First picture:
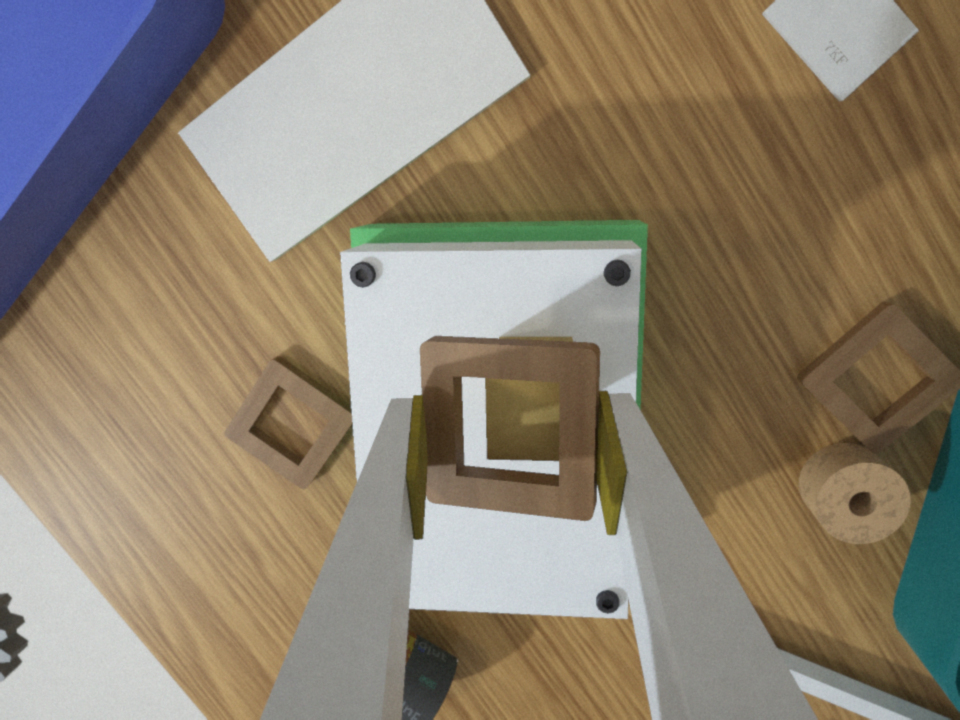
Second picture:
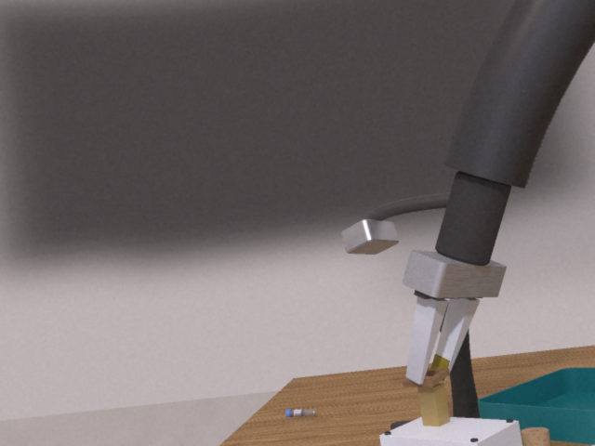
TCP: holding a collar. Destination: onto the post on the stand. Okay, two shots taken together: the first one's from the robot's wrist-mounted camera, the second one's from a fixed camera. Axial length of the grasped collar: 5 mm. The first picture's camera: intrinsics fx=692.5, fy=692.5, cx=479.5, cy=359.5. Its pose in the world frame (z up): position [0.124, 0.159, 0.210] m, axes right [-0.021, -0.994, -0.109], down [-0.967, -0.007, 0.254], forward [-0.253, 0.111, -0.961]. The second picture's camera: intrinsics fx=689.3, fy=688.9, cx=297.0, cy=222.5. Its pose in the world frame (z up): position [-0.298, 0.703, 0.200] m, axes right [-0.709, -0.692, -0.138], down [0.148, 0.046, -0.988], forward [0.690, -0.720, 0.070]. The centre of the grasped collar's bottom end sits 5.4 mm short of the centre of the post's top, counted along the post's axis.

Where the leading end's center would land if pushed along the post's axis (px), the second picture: (427,386)

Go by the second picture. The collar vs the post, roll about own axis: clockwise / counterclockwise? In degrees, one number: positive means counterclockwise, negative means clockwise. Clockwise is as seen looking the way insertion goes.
0
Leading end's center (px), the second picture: (426,380)
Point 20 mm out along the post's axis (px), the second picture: (427,363)
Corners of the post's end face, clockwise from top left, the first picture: (484,375), (576,376), (574,461), (486,459)
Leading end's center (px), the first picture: (512,421)
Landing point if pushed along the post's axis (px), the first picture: (514,412)
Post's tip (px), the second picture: (430,385)
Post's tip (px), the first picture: (530,419)
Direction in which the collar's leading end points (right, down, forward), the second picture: [0.26, 0.96, 0.06]

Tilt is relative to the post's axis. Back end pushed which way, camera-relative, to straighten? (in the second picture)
Away from the camera.

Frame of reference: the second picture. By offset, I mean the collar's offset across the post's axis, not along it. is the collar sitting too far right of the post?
no

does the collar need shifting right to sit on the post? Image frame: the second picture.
yes

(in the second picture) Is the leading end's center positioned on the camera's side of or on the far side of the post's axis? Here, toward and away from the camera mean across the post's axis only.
Camera's side

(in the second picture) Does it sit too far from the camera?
No.
